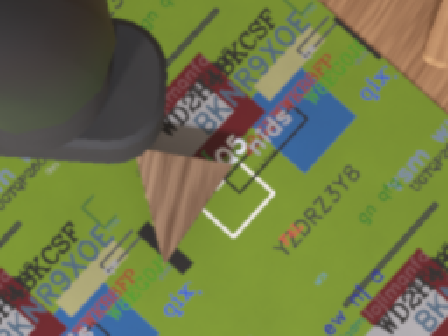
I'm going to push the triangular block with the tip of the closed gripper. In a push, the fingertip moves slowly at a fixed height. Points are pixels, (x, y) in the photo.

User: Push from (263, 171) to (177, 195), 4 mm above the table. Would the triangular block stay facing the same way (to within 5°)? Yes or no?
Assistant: No
